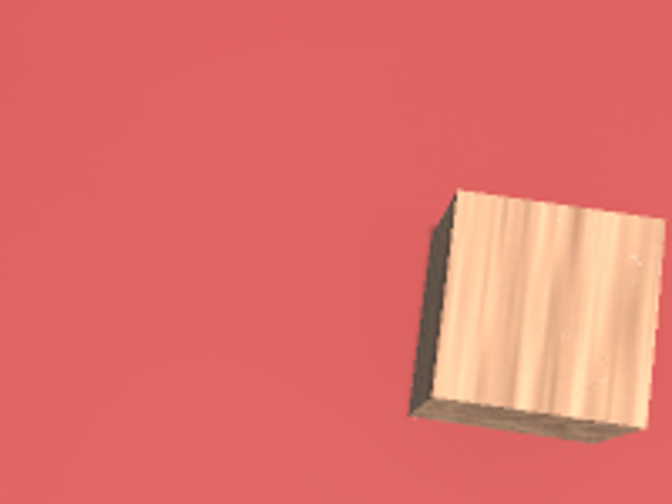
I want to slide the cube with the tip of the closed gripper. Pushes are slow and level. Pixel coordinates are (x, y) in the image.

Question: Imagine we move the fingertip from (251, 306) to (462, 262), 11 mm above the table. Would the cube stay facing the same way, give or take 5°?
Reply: No
